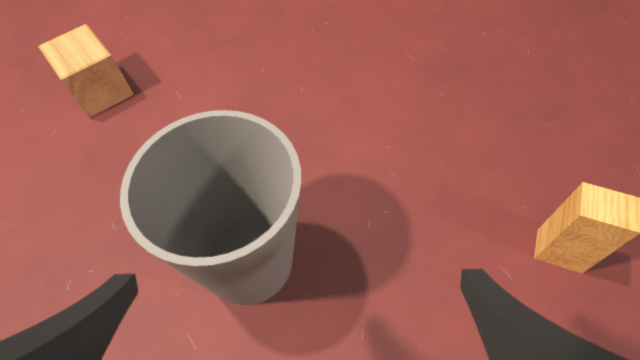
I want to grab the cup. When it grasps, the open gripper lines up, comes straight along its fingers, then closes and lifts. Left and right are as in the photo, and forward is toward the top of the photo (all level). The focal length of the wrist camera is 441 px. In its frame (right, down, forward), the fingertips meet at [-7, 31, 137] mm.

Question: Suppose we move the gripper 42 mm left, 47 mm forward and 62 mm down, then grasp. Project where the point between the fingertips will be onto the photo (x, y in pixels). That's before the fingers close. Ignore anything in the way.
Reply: [222, 229]

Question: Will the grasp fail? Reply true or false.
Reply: false

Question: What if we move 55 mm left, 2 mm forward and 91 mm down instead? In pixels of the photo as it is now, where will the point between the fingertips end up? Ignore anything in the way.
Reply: [198, 336]

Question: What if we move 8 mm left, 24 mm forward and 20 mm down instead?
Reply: [280, 236]

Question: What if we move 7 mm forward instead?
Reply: [298, 257]

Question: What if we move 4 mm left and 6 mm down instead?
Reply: [285, 286]

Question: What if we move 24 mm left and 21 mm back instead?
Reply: [211, 350]

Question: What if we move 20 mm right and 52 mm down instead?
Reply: [354, 320]

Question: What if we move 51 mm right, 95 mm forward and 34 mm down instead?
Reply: [413, 112]
